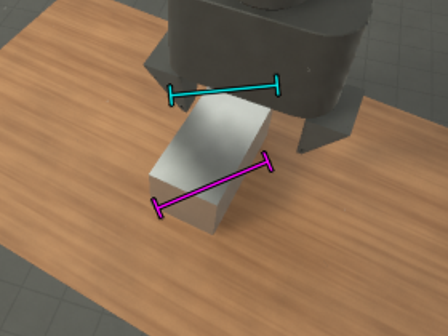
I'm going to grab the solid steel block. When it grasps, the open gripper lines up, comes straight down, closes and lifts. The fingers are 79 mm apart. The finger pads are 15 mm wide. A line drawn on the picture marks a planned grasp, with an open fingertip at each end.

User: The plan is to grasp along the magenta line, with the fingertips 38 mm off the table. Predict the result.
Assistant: It slips out as the fingers close.
